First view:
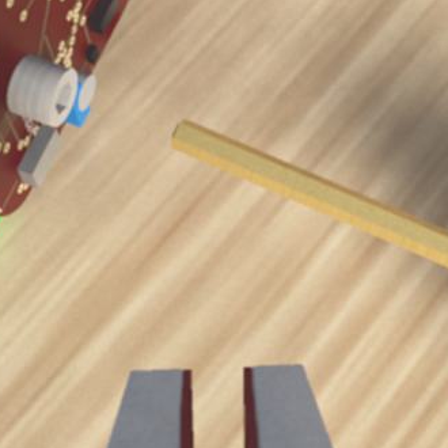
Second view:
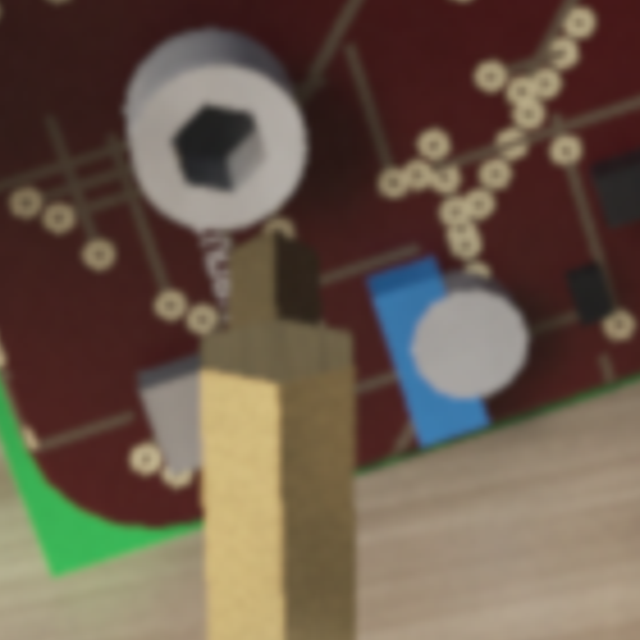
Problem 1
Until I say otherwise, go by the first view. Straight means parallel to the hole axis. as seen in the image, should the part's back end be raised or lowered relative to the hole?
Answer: it should be raised.
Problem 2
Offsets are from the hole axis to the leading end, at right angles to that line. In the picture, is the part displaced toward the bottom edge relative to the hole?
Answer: No
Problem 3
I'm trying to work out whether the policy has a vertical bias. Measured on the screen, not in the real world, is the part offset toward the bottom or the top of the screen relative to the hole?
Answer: Top
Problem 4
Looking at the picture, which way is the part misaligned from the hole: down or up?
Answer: Up
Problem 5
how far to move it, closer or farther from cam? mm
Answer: closer, 1.5 mm
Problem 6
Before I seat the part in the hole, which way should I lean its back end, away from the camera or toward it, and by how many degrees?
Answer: Away from the camera, by 2 degrees.
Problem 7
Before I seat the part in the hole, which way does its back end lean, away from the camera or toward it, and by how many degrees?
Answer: Toward the camera, by 2 degrees.
